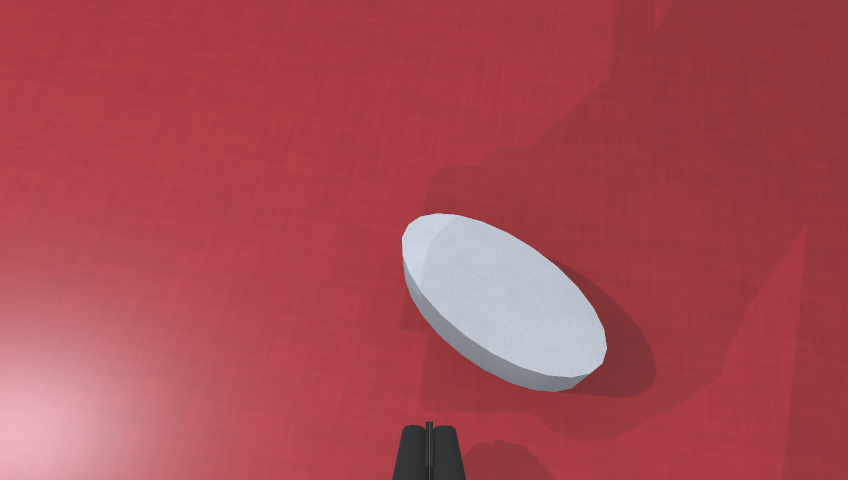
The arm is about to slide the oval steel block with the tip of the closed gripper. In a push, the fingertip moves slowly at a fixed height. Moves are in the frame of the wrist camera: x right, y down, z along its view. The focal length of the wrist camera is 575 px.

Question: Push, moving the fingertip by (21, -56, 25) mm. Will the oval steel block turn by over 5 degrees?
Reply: Yes

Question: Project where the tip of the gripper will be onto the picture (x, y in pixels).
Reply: (492, 248)

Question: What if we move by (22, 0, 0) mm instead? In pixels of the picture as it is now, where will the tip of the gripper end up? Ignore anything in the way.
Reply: (507, 444)
